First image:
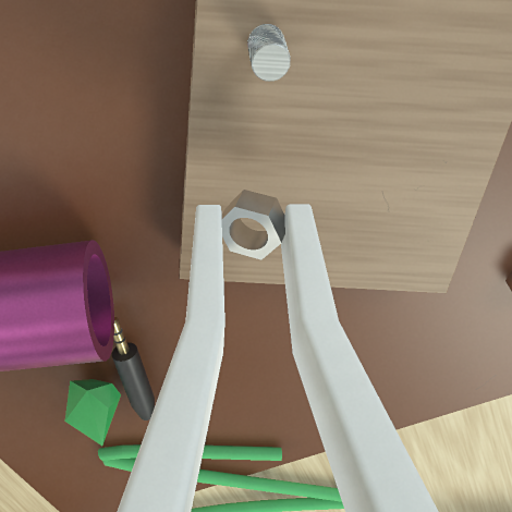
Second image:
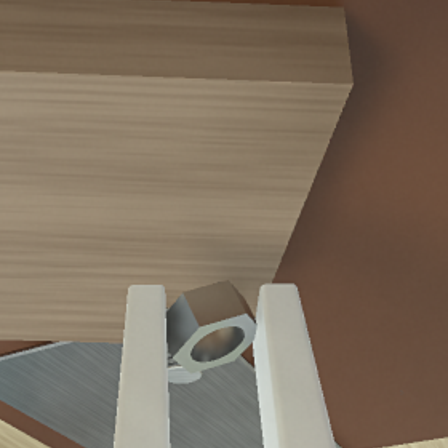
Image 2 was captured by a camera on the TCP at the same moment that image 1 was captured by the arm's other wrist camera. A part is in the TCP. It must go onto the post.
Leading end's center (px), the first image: (257, 215)
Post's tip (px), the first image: (271, 63)
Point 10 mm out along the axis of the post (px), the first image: (276, 82)
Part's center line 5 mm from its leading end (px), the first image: (250, 229)
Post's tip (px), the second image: (181, 375)
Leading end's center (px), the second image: (200, 309)
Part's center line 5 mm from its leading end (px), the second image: (213, 335)
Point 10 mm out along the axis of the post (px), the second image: (182, 425)
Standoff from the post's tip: 3.7 mm
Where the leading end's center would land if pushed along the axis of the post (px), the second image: (199, 288)
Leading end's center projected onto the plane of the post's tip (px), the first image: (256, 206)

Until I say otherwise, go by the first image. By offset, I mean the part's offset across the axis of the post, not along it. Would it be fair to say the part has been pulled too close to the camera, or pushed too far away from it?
pushed

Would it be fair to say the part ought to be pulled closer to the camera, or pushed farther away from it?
pulled

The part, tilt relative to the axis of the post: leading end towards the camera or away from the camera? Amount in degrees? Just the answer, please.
Towards, 2 deg

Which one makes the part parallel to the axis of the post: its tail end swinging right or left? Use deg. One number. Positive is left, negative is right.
-21

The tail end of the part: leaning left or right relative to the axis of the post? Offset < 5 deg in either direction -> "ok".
Left
